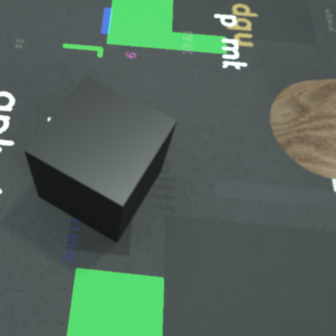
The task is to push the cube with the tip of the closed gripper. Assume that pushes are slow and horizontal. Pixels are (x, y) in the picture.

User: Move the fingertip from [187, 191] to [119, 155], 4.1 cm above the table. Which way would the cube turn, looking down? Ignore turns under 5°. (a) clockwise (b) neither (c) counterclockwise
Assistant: b
